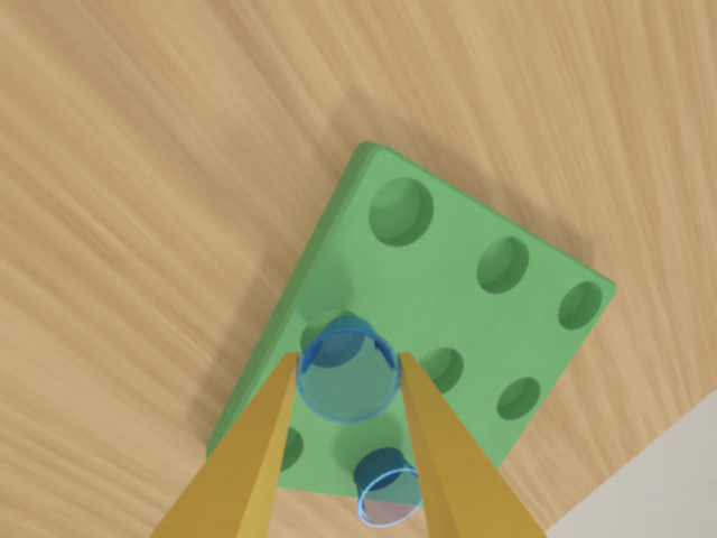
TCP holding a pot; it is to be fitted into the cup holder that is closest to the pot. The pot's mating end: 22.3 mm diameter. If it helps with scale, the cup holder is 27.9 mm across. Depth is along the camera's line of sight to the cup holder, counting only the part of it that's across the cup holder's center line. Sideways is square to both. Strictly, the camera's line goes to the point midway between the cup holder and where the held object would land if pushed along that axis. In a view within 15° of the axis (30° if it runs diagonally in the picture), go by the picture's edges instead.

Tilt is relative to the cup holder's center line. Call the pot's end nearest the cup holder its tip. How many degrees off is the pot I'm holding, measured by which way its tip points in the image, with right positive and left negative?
12.5°
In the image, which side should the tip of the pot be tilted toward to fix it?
Left
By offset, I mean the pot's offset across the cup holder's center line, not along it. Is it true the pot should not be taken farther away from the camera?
No
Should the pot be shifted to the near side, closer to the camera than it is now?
No
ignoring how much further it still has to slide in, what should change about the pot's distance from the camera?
make it farther
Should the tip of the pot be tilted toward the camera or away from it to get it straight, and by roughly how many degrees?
Toward the camera, 15.1°
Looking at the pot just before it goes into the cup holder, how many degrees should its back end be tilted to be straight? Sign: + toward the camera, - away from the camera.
-15.1°
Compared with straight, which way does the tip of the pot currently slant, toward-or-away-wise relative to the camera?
Away from the camera
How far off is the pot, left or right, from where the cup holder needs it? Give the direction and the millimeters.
4.9 mm right
